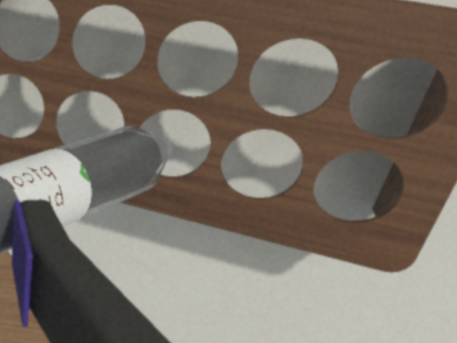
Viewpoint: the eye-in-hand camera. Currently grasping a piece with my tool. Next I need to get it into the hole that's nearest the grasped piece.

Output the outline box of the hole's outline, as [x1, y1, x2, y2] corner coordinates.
[135, 110, 209, 178]
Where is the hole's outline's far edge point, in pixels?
(161, 177)
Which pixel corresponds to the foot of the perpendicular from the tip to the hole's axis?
(169, 153)
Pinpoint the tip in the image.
(165, 147)
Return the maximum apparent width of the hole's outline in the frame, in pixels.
75
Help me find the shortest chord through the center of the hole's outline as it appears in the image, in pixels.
68
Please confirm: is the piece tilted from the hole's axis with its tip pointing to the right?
yes
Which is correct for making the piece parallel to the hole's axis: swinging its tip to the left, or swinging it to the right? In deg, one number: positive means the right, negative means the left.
-26
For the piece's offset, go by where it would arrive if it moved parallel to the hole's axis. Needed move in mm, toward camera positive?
-2 mm
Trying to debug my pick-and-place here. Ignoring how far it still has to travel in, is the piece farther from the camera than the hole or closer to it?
Closer
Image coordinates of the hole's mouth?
(171, 144)
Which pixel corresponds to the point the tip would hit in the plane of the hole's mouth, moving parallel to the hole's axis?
(167, 139)
